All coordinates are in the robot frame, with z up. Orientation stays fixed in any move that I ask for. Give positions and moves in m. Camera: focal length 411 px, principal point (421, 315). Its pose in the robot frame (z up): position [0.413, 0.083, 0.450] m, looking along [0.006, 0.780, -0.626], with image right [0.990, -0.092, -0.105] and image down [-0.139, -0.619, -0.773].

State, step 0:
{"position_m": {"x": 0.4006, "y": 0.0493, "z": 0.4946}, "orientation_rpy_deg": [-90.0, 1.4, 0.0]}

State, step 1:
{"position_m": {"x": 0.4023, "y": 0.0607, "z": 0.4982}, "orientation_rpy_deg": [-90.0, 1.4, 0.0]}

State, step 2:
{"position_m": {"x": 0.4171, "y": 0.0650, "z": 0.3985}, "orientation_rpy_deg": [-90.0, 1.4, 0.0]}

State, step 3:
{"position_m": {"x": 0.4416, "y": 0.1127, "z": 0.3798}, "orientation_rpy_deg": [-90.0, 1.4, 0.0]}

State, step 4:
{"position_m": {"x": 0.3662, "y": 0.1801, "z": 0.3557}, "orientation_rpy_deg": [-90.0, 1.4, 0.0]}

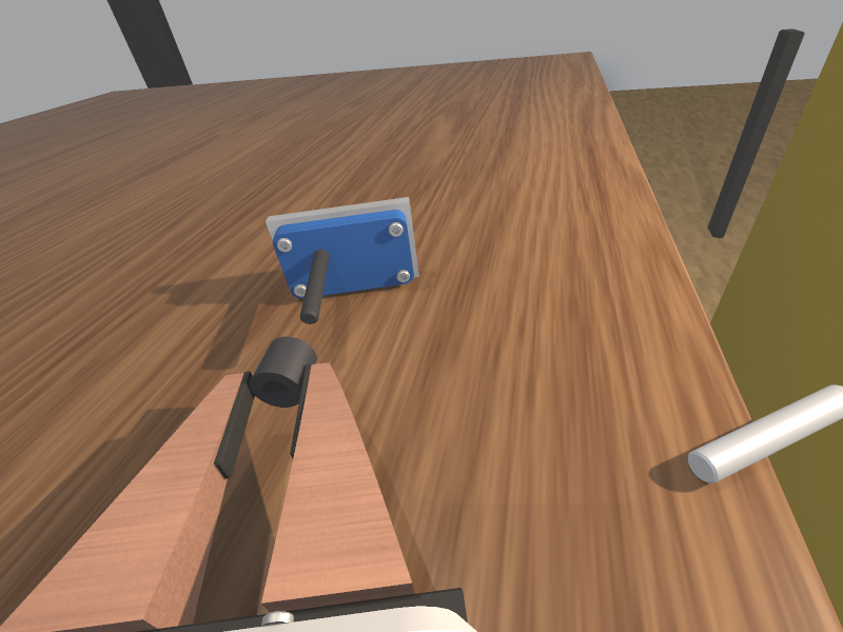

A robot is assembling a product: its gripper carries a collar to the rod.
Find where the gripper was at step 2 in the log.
{"x": 0.4171, "y": 0.0650, "z": 0.3985}
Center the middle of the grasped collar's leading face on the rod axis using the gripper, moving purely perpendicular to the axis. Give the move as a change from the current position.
{"x": 0.0031, "y": 0.0000, "z": -0.0002}
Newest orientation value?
[-90.0, 1.4, 0.0]
